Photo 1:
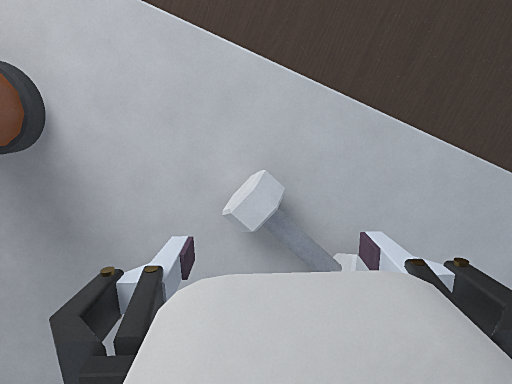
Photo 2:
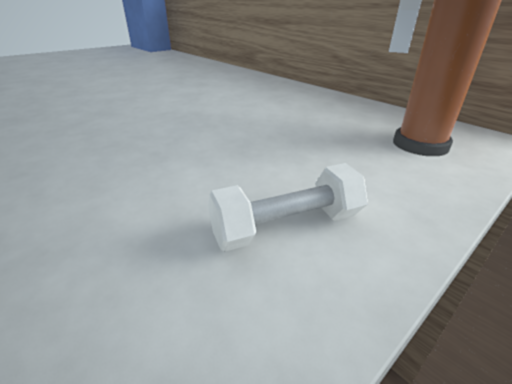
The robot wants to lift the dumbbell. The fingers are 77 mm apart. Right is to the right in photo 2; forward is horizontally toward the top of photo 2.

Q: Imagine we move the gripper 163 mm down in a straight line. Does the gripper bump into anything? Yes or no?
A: No
